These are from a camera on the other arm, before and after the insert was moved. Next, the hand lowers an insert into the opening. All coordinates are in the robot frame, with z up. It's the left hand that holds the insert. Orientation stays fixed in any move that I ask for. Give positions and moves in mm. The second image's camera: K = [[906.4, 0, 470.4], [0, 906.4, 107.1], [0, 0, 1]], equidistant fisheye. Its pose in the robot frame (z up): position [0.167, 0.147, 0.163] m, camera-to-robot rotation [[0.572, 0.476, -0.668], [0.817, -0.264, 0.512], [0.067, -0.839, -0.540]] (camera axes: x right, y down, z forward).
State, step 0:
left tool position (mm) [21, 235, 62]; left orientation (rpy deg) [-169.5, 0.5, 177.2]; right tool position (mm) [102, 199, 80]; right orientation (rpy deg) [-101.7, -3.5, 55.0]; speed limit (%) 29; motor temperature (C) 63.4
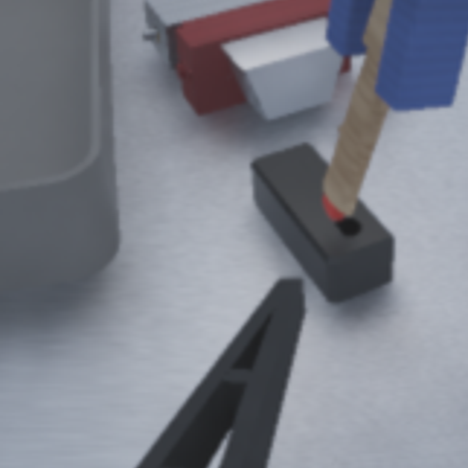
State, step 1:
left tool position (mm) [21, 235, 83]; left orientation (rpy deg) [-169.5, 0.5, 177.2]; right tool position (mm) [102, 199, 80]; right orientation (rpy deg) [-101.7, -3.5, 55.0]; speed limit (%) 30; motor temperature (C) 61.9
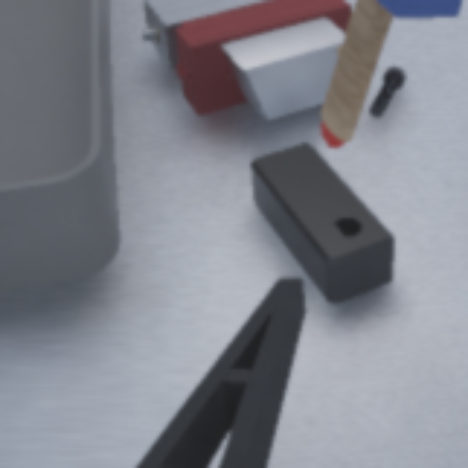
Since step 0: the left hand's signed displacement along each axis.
[0, 0, 21]
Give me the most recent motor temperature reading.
61.9 C
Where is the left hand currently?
[21, 235, 83]
